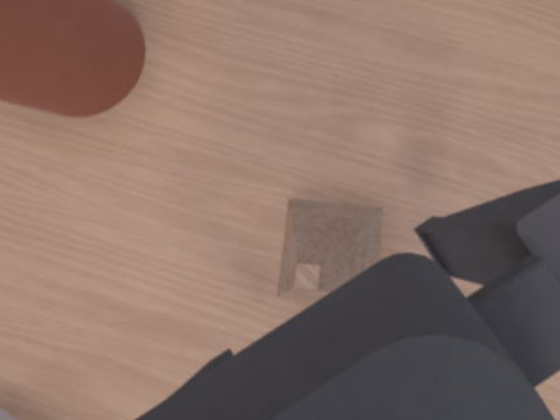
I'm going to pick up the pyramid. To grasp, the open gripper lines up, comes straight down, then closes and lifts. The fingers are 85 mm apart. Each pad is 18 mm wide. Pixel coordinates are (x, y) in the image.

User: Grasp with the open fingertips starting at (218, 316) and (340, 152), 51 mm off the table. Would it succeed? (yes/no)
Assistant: no
